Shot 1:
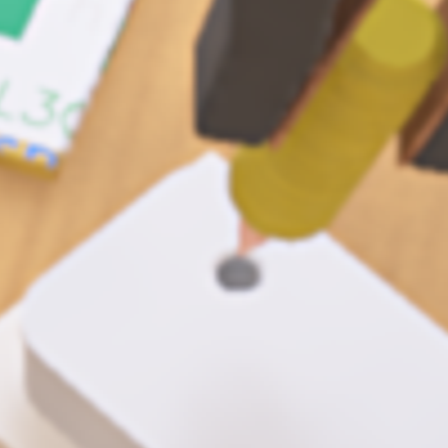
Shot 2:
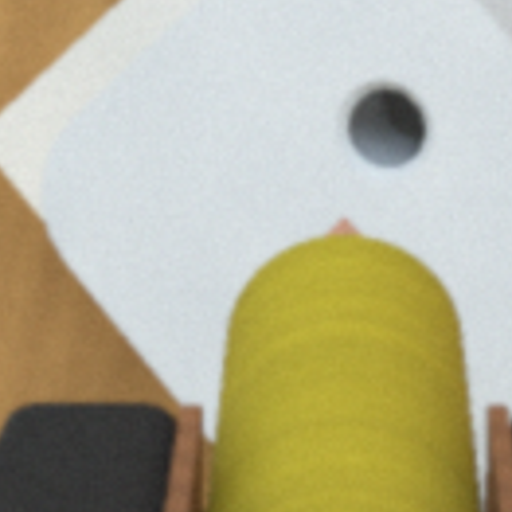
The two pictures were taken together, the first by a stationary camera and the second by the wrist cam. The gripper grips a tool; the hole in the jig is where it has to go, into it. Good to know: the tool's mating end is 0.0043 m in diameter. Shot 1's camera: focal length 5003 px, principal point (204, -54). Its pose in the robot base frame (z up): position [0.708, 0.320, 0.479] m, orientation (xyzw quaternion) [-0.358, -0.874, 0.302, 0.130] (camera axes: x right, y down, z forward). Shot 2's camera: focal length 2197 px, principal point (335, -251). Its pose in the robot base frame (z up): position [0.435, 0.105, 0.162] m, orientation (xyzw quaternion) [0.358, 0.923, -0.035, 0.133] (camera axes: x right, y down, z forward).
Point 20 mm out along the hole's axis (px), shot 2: (294, 201)
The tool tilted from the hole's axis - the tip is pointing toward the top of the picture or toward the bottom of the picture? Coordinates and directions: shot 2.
Up
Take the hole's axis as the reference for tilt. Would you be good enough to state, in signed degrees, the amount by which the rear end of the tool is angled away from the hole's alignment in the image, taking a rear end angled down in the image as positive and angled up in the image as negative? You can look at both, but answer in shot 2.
+9°
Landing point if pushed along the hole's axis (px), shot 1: (237, 300)
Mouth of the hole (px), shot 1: (237, 271)
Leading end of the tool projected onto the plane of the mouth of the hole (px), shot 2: (381, 189)
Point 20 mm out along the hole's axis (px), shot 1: (240, 164)
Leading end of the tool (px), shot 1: (239, 252)
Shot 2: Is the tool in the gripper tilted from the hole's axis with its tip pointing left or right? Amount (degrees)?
15 degrees left
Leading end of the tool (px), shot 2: (344, 222)
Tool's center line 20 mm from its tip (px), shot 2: (344, 378)
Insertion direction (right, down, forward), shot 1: [-0.01, 0.62, 0.78]
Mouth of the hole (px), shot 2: (384, 130)
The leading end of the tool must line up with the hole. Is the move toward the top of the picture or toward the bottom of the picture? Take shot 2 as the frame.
Up
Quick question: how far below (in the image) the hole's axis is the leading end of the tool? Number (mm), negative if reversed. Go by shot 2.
3.8
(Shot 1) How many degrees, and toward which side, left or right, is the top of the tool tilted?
16 degrees, right
